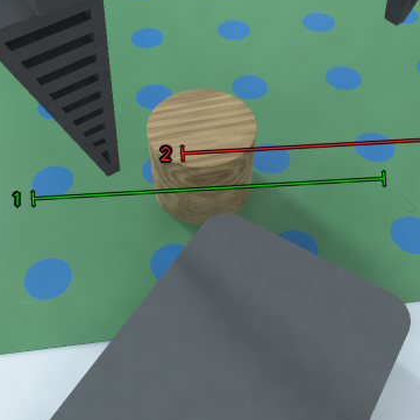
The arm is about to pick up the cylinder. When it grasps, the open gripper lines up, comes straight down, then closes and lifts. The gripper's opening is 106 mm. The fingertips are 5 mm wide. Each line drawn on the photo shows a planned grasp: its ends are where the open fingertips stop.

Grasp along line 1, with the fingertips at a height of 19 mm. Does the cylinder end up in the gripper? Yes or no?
No
